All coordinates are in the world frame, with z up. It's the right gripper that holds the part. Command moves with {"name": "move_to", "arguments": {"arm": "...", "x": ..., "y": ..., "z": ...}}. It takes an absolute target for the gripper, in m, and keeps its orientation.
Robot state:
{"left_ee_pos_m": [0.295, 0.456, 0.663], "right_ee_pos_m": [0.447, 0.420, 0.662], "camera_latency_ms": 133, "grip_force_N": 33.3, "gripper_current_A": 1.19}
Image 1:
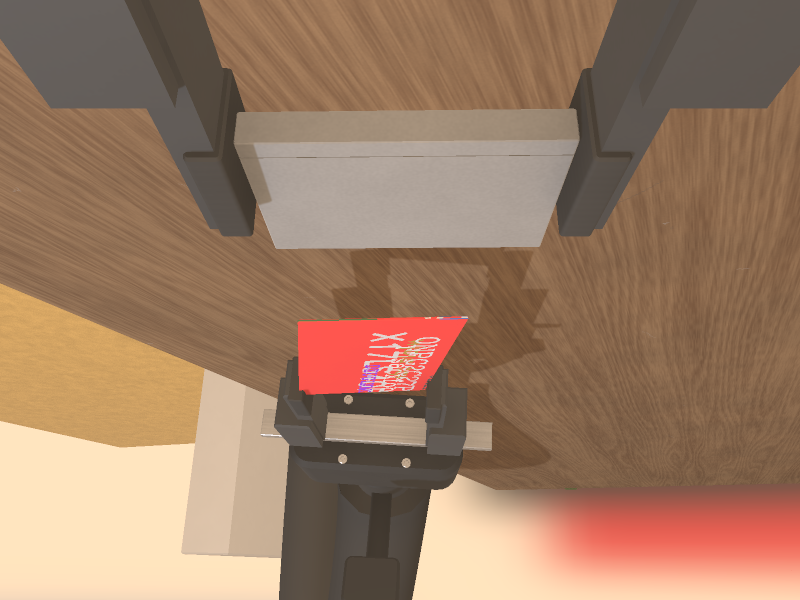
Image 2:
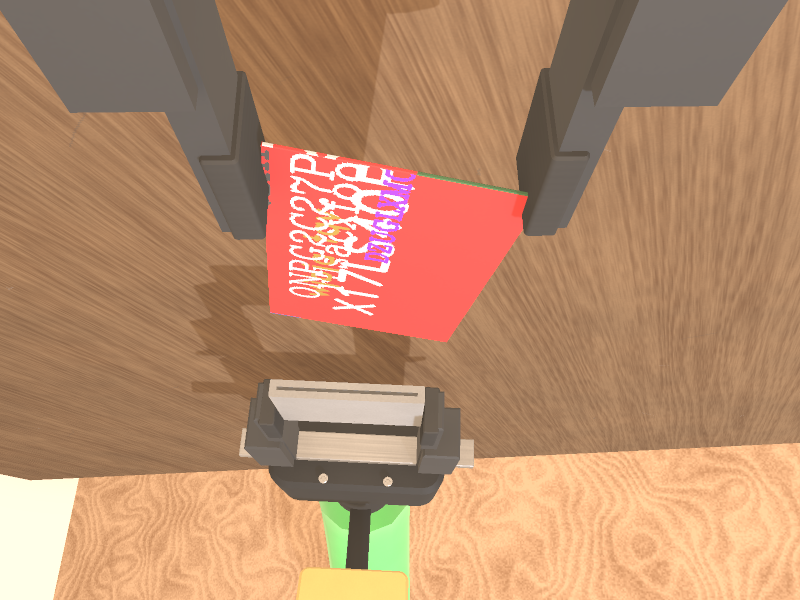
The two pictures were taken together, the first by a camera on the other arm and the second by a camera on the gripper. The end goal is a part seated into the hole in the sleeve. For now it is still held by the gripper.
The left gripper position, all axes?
[0.295, 0.456, 0.663]
